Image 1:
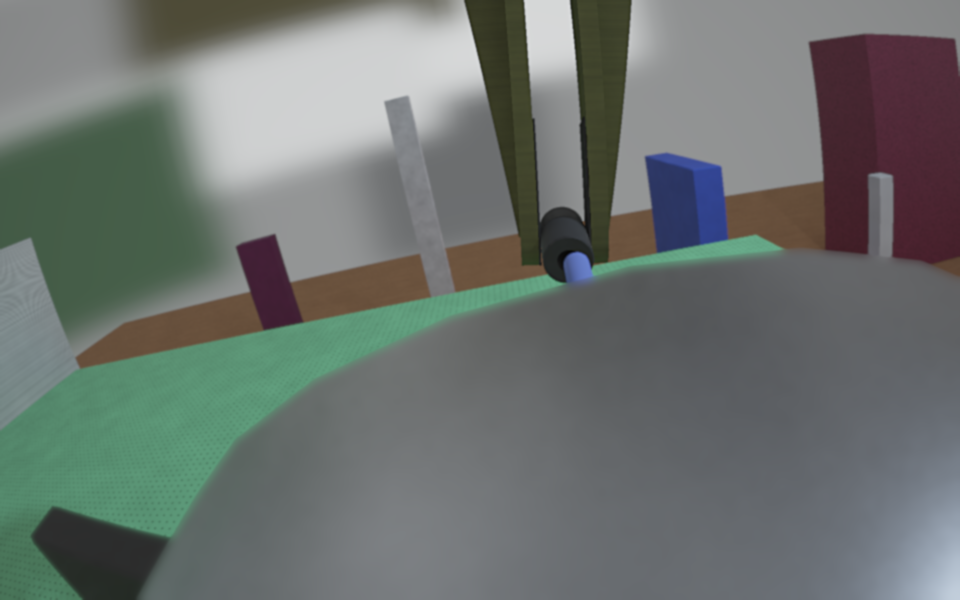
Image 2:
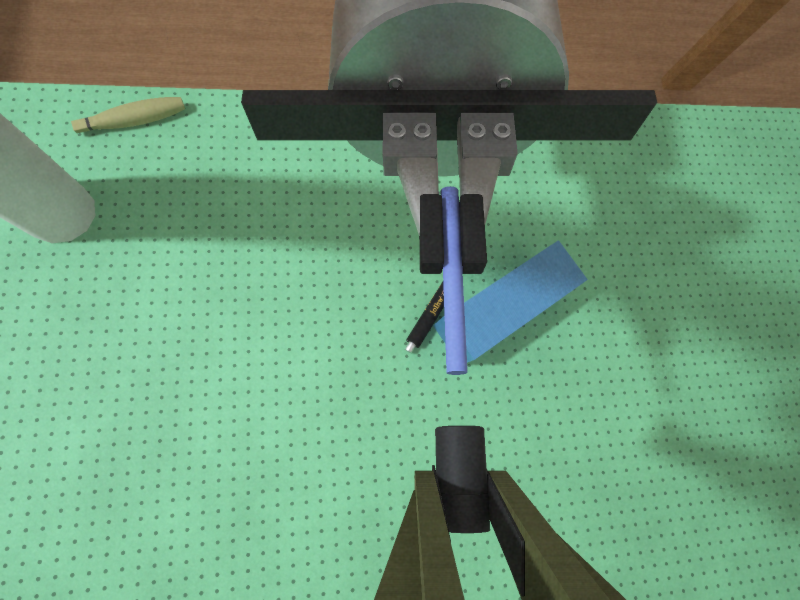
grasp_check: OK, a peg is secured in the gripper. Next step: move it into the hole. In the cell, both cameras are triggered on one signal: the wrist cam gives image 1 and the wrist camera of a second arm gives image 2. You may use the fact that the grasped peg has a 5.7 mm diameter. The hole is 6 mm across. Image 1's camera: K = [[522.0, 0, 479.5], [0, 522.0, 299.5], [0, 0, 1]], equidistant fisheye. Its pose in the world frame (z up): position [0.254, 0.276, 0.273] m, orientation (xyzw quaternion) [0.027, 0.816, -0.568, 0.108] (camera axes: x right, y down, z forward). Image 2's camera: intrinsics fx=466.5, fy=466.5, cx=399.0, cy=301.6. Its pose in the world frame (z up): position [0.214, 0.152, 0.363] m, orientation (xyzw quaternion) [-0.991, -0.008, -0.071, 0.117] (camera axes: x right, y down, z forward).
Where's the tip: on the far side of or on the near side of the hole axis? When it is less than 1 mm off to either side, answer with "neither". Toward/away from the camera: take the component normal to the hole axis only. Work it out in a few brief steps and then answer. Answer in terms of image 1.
Image 1: tip at [576, 264], hole at [568, 260]
Image 2: tip at [457, 372], hole at [459, 427]
Let g be the gap along the axis, d the offset away from image 1's camera, and s the offset to the right in image 1
s ≈ 1.7 mm
In image 1 it looks 1.1 mm out along the axis: 0.4 g + 0.92 d - 0.01 s = 1.1
In image 2 it looks 14.4 mm out along the axis: 1.0 g - 0.08 d + 0.03 s = 14.4
Solving: g = 14.0 mm, d = -4.9 mm
Final answer: Near side
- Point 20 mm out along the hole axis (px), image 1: [575, 296]
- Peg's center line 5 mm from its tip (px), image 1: [578, 273]
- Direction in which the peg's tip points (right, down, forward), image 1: [0.07, -0.46, 0.89]
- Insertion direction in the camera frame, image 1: [0.07, -0.46, 0.89]
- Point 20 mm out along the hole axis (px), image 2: [456, 356]
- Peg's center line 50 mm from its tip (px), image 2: [450, 213]
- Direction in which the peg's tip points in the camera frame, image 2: [0.00, 0.94, -0.34]
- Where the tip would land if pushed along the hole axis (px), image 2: [459, 425]
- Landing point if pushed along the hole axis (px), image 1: [571, 242]

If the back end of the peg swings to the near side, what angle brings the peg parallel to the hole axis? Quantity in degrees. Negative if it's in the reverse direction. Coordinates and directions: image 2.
0
